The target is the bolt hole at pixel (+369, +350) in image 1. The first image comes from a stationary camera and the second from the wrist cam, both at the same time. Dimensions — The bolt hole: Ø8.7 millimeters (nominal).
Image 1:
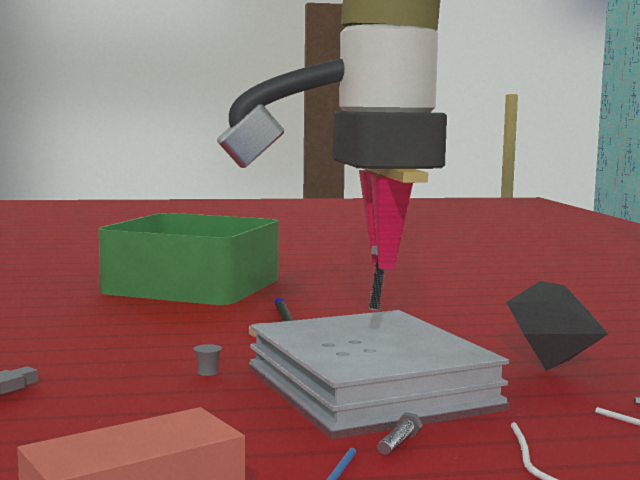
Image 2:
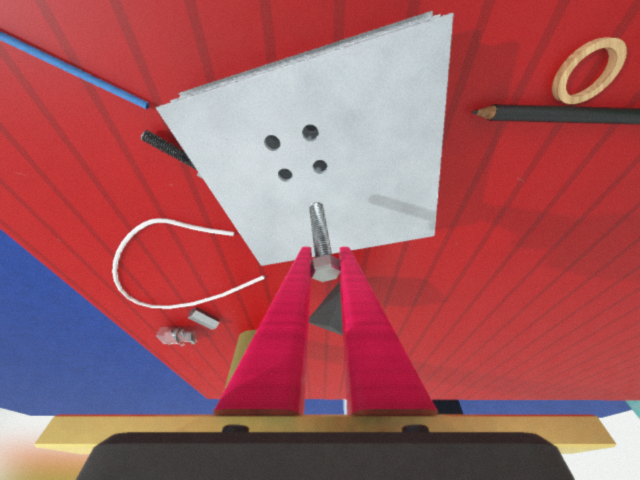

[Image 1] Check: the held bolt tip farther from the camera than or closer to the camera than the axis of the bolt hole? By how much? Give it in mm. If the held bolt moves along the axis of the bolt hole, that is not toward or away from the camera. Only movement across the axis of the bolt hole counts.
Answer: 19.8 mm farther

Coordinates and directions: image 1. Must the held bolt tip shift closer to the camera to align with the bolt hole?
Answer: Yes
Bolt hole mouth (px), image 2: (285, 175)
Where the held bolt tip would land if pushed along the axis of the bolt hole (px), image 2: (317, 185)
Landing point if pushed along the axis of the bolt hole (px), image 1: (373, 342)

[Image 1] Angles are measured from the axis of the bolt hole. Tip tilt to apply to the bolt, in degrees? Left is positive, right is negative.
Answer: -7°

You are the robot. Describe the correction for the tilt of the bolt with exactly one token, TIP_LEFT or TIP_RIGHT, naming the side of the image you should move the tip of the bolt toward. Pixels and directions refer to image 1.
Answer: TIP_RIGHT
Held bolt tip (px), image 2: (316, 206)
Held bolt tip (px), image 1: (374, 309)
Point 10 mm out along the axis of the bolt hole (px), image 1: (370, 335)

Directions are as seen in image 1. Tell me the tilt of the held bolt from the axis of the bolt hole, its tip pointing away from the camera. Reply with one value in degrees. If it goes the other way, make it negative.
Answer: -9

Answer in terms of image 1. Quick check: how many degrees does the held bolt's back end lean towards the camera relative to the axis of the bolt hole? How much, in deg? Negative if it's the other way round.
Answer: -9
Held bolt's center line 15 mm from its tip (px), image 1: (377, 286)
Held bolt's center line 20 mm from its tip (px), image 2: (320, 235)
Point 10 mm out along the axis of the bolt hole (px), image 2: (282, 183)

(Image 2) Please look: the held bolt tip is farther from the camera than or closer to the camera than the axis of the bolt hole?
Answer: Farther

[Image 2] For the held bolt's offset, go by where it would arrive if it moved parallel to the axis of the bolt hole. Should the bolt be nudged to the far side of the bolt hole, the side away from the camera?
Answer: No

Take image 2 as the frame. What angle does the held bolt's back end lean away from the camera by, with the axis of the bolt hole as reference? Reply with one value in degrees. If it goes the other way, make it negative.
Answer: 7

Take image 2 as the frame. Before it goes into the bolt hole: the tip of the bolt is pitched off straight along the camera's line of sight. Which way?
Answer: Toward the lens
